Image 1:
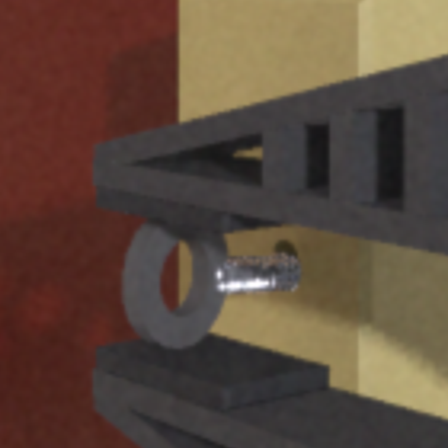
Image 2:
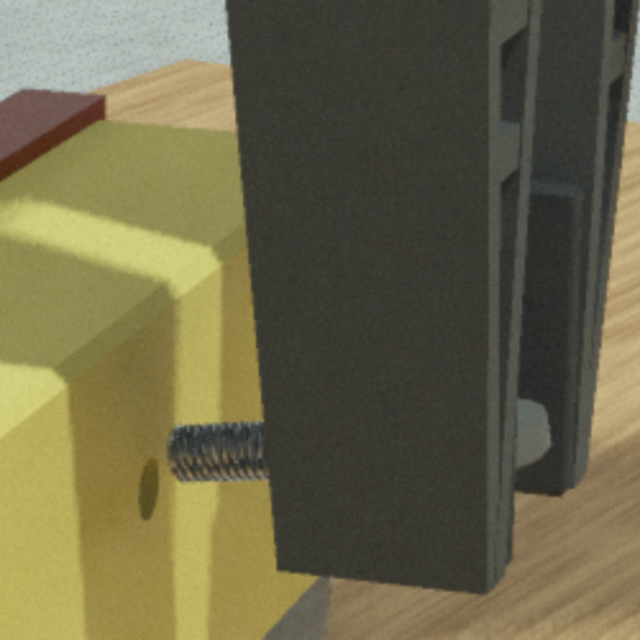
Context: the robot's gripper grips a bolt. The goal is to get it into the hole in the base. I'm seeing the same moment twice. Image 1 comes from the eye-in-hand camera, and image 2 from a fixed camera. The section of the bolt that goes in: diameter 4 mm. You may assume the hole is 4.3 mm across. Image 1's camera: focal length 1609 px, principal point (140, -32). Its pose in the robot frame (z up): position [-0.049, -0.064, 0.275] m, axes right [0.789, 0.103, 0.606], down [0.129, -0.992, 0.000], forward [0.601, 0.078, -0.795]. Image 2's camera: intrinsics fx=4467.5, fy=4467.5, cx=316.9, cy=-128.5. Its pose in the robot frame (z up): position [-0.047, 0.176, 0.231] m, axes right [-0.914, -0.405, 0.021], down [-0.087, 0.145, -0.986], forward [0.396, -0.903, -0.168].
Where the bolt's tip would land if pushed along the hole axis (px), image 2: (154, 450)
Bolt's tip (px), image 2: (178, 453)
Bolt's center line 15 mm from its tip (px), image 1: (200, 275)
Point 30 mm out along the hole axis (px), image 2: (591, 537)
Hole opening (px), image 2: (149, 488)
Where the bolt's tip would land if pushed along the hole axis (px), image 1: (299, 271)

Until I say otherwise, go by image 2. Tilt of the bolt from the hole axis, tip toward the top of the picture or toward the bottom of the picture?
Down

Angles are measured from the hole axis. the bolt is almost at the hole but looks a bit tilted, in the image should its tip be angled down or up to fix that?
its tip should be angled up.
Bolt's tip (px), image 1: (288, 272)
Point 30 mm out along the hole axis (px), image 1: (65, 291)
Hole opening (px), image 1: (285, 258)

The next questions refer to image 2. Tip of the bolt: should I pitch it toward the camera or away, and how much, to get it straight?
Toward, 10°

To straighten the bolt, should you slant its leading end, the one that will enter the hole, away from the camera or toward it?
toward
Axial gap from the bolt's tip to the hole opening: 2 mm

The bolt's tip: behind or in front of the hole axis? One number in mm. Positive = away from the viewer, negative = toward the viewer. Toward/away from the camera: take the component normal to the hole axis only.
0

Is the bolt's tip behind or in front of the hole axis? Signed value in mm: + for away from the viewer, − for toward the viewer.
0
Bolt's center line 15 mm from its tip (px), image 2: (385, 446)
